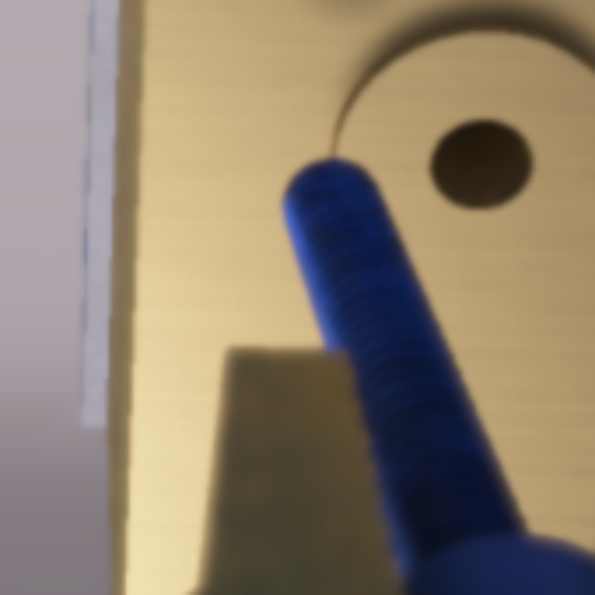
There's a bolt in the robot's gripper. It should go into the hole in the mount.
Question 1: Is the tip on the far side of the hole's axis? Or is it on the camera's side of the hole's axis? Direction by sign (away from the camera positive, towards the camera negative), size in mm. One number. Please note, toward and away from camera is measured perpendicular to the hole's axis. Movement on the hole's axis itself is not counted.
-5.5

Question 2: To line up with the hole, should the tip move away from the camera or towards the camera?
away

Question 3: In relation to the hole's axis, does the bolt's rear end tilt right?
yes

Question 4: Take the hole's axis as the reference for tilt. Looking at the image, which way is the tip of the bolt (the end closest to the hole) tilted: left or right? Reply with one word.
left

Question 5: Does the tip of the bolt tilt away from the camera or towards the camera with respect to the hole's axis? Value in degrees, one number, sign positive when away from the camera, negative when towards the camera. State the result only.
2

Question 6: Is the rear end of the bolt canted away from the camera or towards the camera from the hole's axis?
towards

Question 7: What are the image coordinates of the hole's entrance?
x=481, y=165

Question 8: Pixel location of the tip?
x=330, y=200

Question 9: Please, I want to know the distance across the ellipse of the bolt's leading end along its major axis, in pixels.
98

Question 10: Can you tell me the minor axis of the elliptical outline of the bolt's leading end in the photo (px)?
89

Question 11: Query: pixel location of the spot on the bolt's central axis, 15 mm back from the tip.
x=394, y=370

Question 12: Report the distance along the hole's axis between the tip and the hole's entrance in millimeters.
7.0 mm

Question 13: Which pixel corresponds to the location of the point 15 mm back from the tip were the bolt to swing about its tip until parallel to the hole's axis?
x=376, y=387

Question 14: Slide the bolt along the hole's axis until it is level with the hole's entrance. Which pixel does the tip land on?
x=313, y=132
